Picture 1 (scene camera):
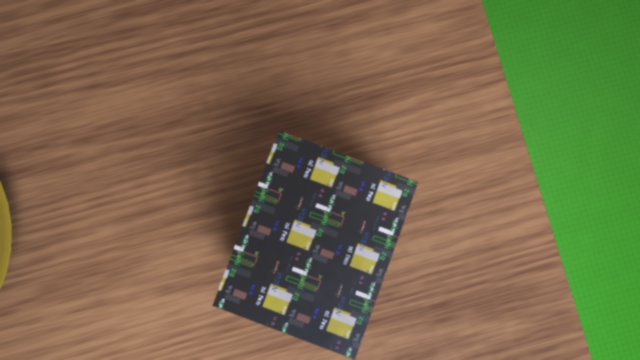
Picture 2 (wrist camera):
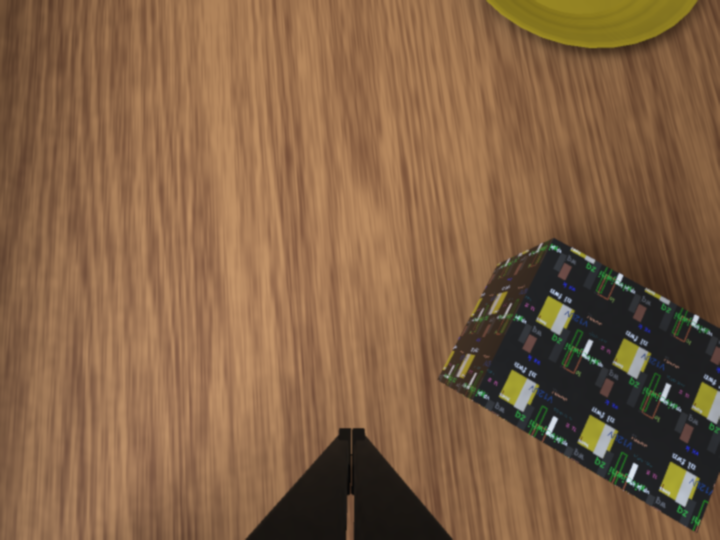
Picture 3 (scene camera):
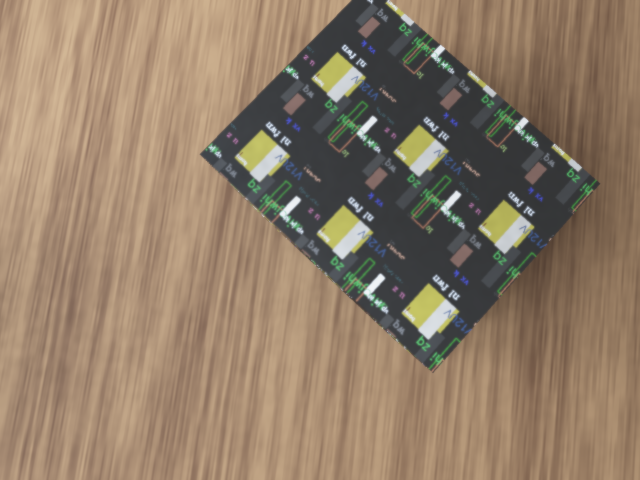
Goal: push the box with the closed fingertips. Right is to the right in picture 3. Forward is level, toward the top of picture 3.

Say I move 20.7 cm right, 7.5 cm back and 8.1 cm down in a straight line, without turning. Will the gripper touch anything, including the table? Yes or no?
Yes
